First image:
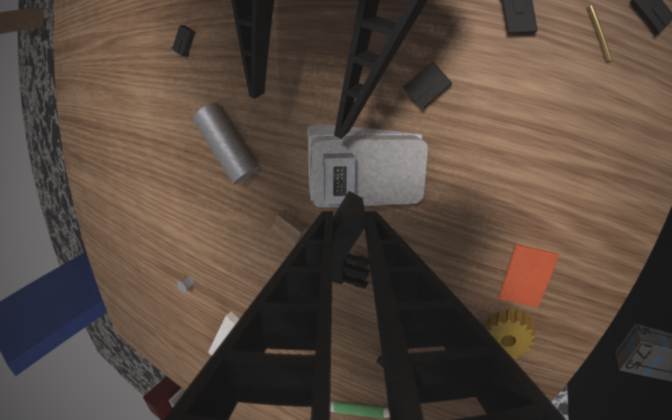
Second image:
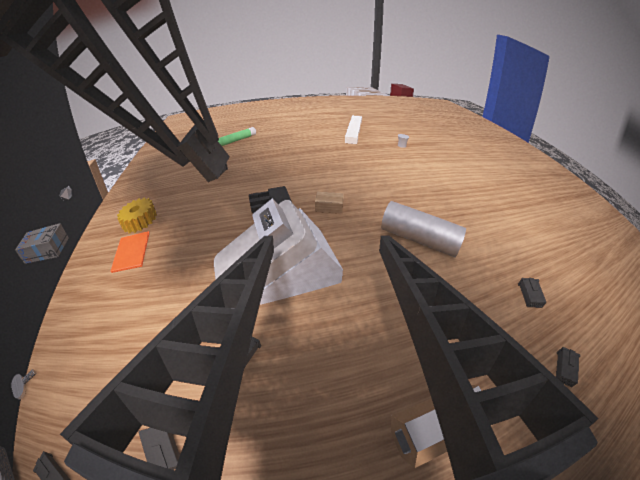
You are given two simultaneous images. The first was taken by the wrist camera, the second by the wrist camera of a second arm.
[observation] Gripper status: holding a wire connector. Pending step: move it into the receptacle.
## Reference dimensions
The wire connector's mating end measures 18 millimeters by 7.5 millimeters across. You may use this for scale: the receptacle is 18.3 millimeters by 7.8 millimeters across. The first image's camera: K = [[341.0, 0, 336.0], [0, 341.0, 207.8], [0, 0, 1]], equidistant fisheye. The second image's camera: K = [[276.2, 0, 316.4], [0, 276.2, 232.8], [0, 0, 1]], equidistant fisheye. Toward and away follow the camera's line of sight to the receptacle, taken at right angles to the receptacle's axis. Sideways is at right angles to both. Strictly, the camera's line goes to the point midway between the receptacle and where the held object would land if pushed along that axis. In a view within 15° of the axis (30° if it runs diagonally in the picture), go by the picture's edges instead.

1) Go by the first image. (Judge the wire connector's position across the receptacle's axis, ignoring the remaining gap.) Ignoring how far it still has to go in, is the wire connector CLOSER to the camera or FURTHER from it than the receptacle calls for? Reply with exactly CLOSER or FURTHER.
CLOSER
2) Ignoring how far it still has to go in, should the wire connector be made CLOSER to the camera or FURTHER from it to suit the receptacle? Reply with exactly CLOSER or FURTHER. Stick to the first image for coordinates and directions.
FURTHER
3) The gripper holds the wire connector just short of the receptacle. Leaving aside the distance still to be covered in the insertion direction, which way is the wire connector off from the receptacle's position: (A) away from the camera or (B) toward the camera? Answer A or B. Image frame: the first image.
B
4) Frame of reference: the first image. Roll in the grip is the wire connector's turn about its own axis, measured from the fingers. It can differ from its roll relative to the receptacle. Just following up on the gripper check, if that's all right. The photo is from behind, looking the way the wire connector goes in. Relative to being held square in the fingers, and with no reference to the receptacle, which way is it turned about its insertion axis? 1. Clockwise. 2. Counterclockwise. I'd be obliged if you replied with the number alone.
1
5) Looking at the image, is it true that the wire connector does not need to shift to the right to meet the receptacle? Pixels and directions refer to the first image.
No
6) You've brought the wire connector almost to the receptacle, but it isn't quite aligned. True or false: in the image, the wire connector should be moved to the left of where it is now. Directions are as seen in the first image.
False
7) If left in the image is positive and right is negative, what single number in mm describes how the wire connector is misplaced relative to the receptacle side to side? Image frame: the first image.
+2.0 mm
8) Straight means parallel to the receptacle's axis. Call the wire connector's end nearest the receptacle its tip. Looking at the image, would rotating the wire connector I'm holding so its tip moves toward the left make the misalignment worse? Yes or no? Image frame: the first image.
No
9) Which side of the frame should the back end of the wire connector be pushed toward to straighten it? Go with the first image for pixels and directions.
Right
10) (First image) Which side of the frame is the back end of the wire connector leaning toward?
Left
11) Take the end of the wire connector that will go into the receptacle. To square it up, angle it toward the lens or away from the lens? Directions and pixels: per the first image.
Toward the lens
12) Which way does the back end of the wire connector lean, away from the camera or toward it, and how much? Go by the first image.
Toward the camera, 2.5 degrees.
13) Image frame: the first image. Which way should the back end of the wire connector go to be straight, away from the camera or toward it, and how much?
Away from the camera, 2.5 degrees.
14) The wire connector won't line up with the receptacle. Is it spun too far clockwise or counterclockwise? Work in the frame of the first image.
It's spun 29.6° too far clockwise.
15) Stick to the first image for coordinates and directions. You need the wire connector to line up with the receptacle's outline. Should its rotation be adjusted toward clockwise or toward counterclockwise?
It should be adjusted toward counterclockwise.
